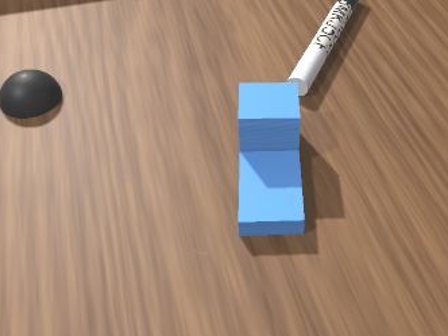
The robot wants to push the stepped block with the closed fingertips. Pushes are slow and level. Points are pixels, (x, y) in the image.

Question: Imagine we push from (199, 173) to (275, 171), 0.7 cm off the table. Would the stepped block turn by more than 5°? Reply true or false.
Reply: true
